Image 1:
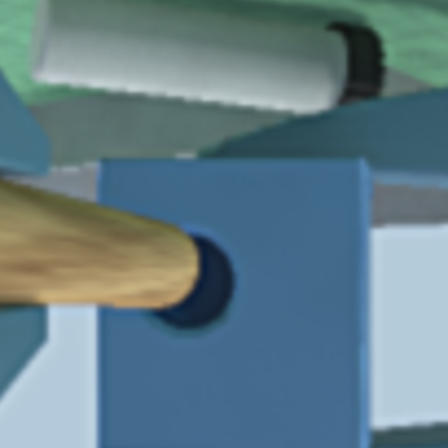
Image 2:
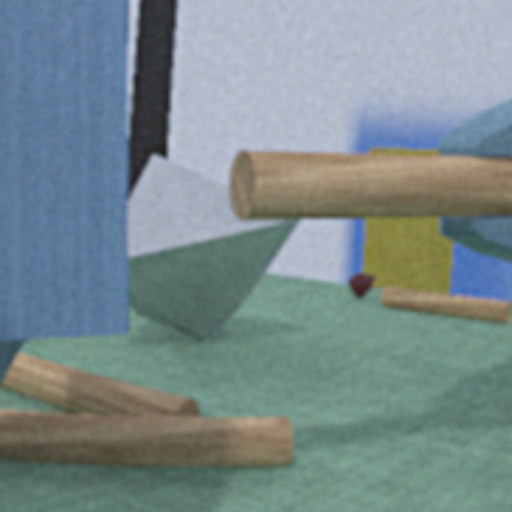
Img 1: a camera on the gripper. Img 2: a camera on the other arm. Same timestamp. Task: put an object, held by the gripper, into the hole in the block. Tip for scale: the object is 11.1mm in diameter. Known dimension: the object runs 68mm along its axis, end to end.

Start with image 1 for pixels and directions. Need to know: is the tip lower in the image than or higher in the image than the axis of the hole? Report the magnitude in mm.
Higher, 2.3 mm
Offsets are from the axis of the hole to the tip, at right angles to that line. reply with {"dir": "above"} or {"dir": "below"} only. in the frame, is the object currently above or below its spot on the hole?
{"dir": "above"}
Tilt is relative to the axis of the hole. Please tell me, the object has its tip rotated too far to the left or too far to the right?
Too far to the right.
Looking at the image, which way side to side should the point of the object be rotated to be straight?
Left
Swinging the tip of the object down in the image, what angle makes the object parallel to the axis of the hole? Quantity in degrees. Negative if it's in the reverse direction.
-1
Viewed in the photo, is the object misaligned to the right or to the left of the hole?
Right
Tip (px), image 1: (157, 263)
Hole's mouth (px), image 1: (185, 281)
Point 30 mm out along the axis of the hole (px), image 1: (134, 281)
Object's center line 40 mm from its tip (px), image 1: (38, 247)
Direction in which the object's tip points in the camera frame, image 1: [0.04, 0.05, 1.00]
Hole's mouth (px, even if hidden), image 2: (96, 171)
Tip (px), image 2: (241, 185)
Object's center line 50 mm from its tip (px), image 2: (485, 186)
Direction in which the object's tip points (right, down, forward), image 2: [-0.91, -0.02, -0.42]
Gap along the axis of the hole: 22.6 mm
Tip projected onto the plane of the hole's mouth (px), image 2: (97, 187)
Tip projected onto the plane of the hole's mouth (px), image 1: (193, 266)
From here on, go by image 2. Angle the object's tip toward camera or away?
away
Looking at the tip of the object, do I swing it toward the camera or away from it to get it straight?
Away
